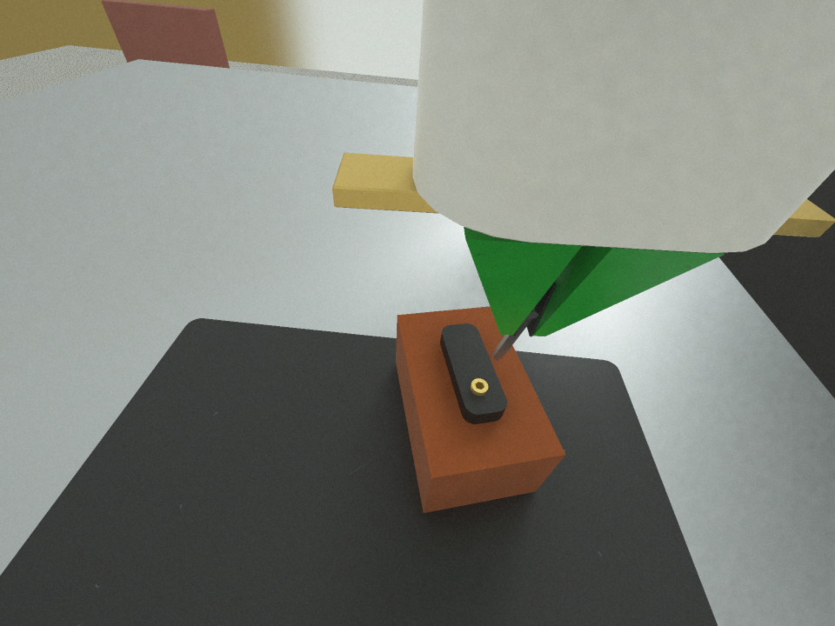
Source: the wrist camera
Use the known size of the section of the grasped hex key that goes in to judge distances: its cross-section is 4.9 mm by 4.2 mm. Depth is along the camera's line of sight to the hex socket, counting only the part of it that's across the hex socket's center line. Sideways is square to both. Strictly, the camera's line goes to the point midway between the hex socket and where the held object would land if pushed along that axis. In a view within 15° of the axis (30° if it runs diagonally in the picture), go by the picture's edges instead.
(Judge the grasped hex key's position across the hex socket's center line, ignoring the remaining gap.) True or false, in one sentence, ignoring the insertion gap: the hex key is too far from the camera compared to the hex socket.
False, it is not too far from the camera.

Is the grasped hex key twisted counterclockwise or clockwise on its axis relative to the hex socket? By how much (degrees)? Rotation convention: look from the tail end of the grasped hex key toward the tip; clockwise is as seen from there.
Hard to tell from this view: probably between 33° clockwise and 2° clockwise. I'd look again from closer, or from another side.

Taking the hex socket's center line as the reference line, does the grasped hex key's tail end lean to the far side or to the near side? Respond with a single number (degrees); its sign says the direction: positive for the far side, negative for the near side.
-5

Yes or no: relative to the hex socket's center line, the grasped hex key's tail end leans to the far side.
No

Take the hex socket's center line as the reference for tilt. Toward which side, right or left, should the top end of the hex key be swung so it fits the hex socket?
left

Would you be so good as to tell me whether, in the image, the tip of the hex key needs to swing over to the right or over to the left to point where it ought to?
It needs to swing 10° over to the right.
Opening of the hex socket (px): (479, 385)
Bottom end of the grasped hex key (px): (496, 356)
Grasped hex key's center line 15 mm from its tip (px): (509, 338)
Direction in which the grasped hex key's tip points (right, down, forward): [-0.19, 0.59, 0.79]
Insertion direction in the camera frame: [-0.06, 0.71, 0.71]
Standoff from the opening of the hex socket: 32.3 mm
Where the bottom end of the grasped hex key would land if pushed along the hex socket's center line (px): (483, 395)
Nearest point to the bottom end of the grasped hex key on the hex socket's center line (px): (492, 346)
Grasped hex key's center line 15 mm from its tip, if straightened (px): (504, 334)
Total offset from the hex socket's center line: 5.9 mm
